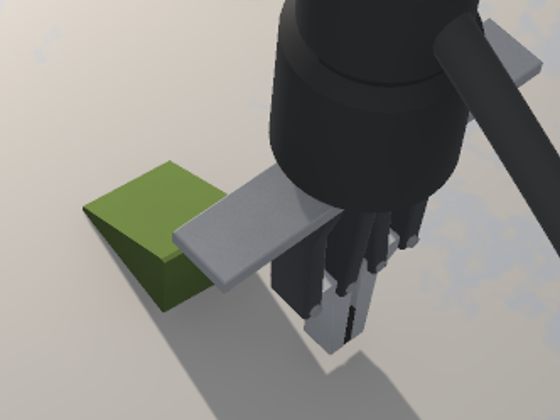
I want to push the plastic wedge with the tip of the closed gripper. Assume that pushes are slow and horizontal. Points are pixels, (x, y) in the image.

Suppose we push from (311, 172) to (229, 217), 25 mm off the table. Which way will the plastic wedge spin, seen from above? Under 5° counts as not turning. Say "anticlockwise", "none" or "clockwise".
clockwise
